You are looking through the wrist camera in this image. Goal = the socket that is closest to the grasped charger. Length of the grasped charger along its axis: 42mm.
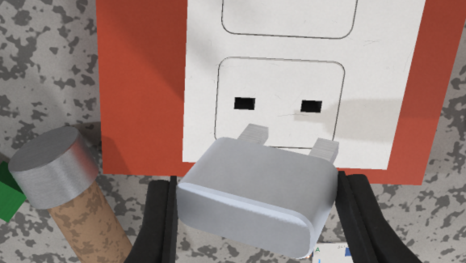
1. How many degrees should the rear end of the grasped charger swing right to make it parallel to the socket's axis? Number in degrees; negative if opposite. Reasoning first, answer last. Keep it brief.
Leading end at (293, 137)
30 mm back along its center line: (256, 193)
If it were straight, that would be at (309, 196)
The difference has a component of 50.4 px left
At about 3.87 px/mm, that's 50.4 / 3.87 = 13.0 mm
Its rear end leans asin(13.0 / 30) = 26° that way, so its leading end points right
Answer: 26
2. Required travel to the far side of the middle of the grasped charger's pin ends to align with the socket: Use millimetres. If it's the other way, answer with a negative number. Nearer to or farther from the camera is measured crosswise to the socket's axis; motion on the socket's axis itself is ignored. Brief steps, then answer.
Leading end at (293, 137), socket at (278, 105)
Gap along the axis ≈ 15.7 mm
Pushed straight in, it lands at (286, 112)
Its miss has a component of 9.7 px to the far side
Scale that way ≈ 2.68 px/mm
Offset = 9.7 / 2.68 = 3.6 mm
Answer: -3.6
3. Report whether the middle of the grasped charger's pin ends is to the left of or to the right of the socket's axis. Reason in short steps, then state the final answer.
Leading end at (293, 137), socket at (278, 105)
Gap along the axis ≈ 15.7 mm
Pushed straight in, it lands at (286, 112)
Its miss has a component of 6.2 px right
Scale that way ≈ 3.06 px/mm
Offset = 6.2 / 3.06 = 2.0 mm
Answer: Right
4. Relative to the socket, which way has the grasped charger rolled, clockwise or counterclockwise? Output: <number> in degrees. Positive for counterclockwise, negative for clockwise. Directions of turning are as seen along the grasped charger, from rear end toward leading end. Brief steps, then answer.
Across its leading end, its midline runs from (250, 127) to (339, 146)
Matched to the socket, that would run from (250, 124) to (338, 150)
So it's rolled about 5° counterclockwise
Answer: 5
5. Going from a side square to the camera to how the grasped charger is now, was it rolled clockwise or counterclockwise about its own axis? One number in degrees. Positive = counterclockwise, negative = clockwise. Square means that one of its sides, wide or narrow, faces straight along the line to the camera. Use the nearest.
25
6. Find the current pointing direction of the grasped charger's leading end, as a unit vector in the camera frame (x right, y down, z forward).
[0.42, -0.43, 0.80]
